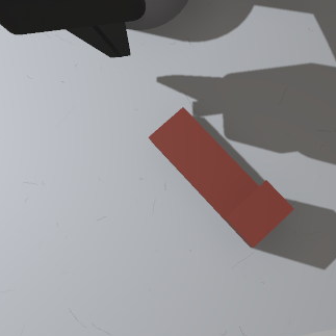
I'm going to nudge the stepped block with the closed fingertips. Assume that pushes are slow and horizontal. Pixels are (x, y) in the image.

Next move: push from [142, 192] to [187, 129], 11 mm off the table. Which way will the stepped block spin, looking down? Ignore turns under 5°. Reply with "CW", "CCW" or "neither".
CW
